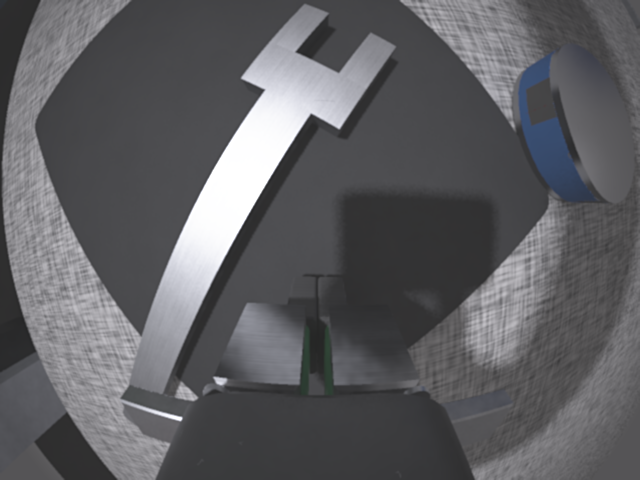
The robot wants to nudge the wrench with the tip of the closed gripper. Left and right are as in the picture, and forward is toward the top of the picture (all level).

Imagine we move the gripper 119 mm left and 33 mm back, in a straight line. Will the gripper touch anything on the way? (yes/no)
yes
